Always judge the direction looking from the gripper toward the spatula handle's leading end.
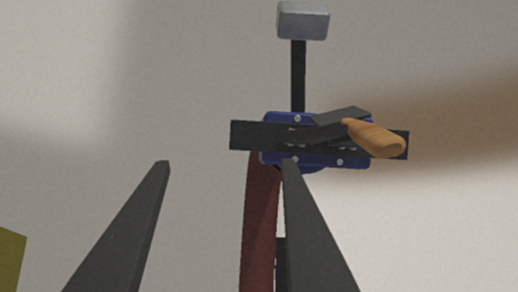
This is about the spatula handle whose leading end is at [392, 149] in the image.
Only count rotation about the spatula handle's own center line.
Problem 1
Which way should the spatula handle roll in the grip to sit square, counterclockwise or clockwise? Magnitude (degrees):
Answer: Counterclockwise, 17°

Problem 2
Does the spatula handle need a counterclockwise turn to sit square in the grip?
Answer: Yes

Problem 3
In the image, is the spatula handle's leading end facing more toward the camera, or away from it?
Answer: Toward
